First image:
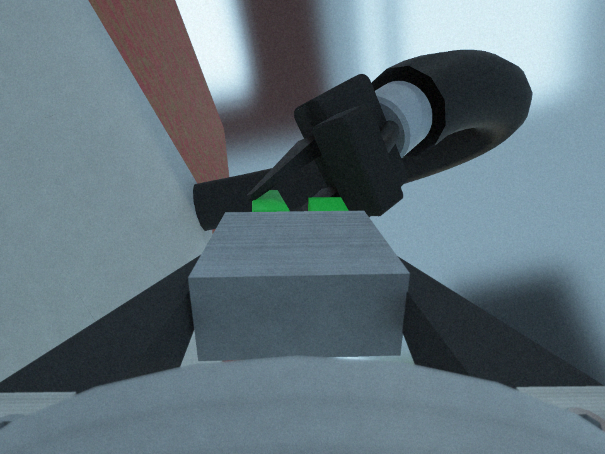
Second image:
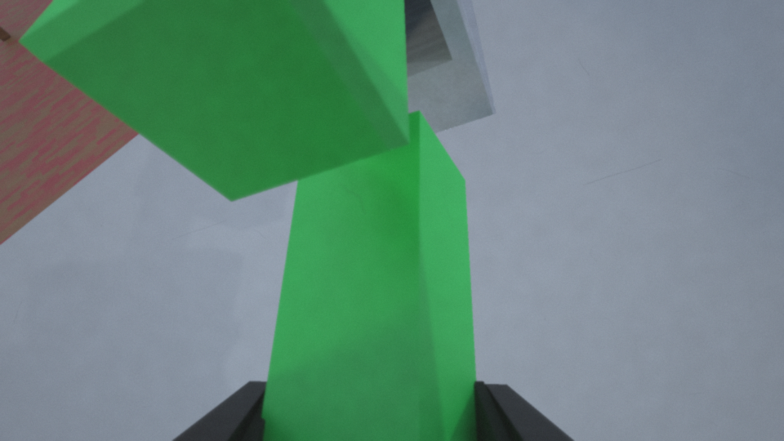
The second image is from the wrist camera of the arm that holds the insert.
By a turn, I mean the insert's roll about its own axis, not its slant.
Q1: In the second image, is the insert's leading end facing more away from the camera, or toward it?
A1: away
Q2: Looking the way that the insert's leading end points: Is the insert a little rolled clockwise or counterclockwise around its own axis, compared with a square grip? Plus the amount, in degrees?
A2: counterclockwise, 28.9 degrees
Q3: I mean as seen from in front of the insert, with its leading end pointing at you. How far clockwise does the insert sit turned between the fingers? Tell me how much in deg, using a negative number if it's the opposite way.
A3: 28.9
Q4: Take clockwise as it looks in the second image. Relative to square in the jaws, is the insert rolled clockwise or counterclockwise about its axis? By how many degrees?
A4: counterclockwise, 28.9 degrees
